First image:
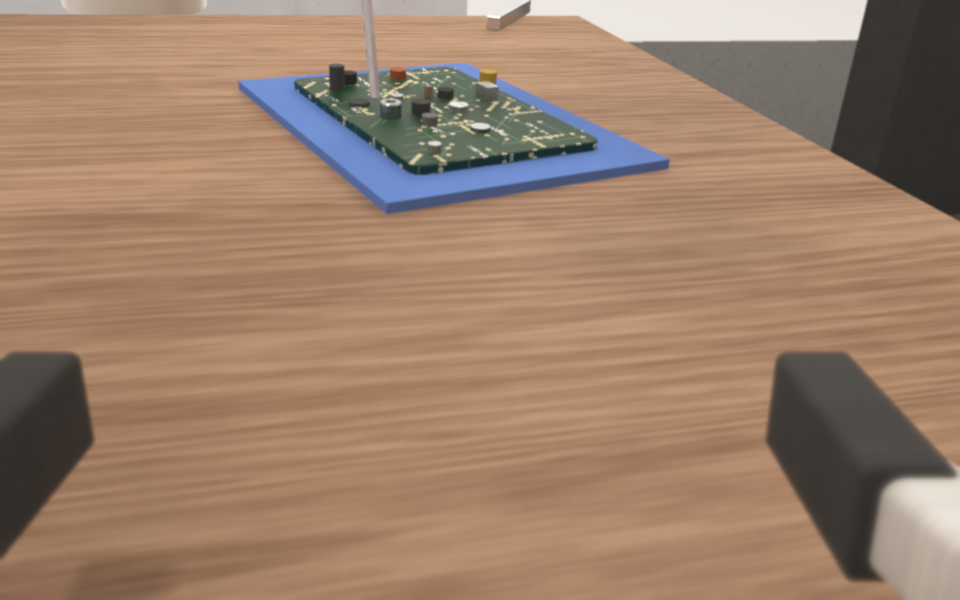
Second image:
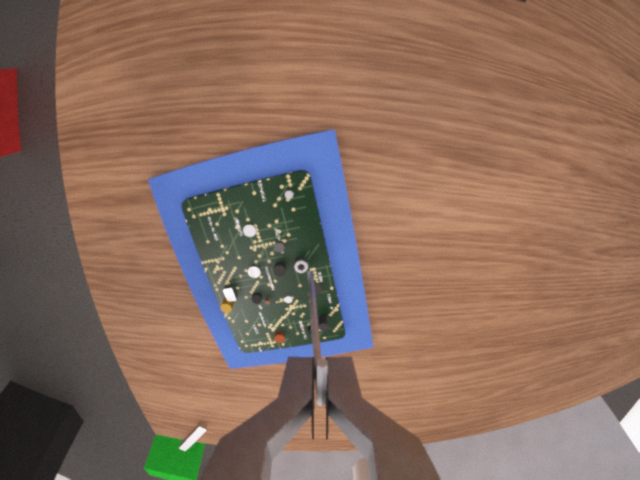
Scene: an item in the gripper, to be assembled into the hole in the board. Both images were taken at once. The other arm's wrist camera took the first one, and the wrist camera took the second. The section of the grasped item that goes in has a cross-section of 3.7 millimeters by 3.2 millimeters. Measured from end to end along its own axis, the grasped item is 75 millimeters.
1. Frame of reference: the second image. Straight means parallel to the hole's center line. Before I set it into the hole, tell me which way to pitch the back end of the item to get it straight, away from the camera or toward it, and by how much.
Toward the camera by 10°
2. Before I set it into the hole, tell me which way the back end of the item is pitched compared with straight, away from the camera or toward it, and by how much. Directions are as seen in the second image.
Away from the camera by 10°
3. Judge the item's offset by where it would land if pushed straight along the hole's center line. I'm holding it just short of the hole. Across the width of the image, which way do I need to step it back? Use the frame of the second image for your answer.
To the left.
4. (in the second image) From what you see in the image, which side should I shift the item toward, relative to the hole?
The left
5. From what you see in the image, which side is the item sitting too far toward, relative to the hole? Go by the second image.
The right
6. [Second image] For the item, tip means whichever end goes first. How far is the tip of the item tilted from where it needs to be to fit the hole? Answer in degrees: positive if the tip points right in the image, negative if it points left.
-3°
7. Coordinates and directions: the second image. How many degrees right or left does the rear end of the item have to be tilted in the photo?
3° left.
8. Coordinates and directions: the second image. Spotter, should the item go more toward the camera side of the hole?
Yes
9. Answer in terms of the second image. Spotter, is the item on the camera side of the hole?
No
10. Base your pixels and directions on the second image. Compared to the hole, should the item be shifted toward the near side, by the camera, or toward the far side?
Toward the near side, 2.8 mm.
